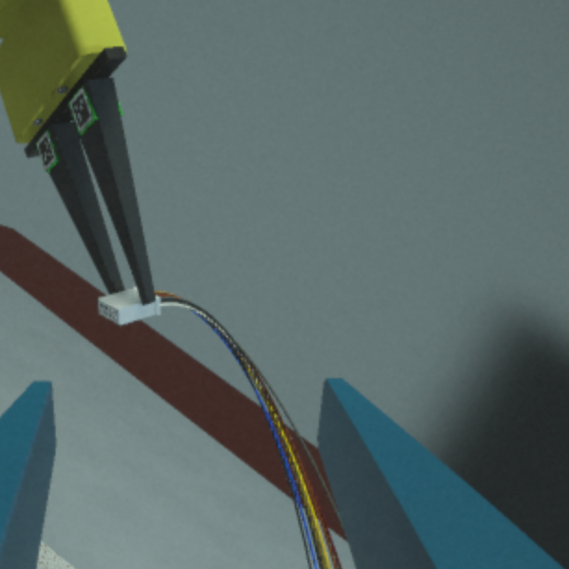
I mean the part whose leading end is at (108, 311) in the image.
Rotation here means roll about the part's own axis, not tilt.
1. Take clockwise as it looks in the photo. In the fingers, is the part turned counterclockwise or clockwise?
clockwise
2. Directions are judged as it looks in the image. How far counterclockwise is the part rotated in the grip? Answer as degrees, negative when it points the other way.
-29
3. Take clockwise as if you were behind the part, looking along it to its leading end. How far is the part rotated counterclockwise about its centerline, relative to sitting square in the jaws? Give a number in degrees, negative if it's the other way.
29
